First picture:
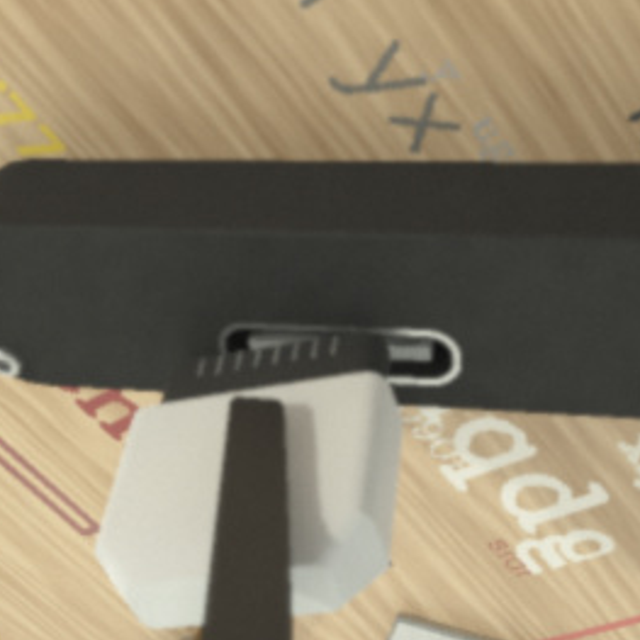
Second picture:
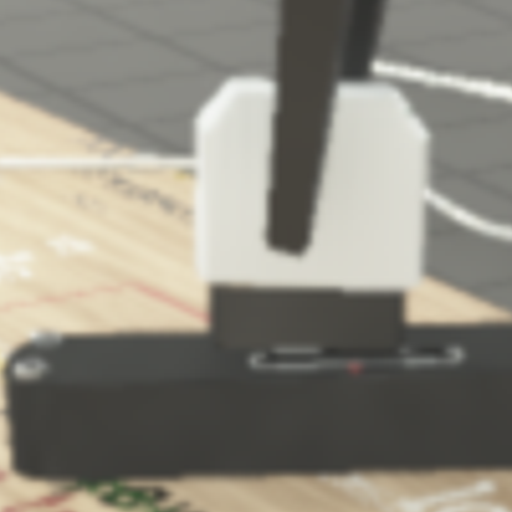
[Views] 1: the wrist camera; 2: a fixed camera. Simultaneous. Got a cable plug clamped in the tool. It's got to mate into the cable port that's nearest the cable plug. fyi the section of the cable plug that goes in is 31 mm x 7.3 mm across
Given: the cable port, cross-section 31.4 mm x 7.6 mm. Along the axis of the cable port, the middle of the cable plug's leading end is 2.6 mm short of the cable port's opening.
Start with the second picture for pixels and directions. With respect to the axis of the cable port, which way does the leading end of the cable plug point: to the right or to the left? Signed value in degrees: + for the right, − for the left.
-6

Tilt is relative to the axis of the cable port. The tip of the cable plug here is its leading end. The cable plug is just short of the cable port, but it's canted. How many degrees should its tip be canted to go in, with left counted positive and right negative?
-6°

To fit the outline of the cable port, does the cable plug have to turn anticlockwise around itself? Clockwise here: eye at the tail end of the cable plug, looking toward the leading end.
No

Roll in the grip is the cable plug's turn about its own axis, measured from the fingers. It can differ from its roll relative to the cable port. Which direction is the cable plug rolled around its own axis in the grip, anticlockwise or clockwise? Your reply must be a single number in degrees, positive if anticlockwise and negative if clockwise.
+24

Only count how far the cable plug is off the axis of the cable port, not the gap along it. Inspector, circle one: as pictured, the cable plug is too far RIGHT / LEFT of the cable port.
Left
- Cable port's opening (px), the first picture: (337,353)
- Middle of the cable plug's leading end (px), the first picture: (277,365)
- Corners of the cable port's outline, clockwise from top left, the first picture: (221,327), (452,336), (454,380), (230,369)
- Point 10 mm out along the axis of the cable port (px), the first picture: (321,404)
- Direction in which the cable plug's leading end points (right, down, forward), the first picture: [0.13, -0.74, 0.66]
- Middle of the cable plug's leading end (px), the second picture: (306,343)
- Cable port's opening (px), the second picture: (356,358)
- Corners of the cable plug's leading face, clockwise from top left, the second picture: (204,335), (401,338), (407,352), (209,348)
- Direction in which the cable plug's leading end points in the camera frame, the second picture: [-0.09, 0.90, 0.43]
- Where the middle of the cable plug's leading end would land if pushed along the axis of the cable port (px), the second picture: (307,359)
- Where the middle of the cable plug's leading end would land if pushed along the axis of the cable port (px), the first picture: (282,352)
